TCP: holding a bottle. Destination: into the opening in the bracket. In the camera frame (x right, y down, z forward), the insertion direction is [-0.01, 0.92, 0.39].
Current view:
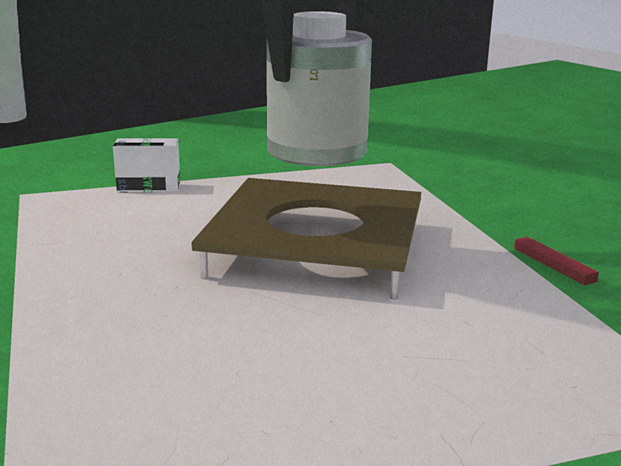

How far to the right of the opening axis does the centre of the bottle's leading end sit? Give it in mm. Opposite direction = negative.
0

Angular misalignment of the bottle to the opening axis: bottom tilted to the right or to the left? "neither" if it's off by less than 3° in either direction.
neither
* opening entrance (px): (315, 216)
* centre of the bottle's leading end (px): (317, 151)
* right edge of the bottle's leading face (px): (363, 152)
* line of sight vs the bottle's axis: 73°
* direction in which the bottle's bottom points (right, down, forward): [-0.02, 0.92, 0.38]
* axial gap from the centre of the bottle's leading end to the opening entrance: 45 mm
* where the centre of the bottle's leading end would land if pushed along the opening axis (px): (315, 216)
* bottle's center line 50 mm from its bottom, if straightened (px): (318, 73)
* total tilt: 0°
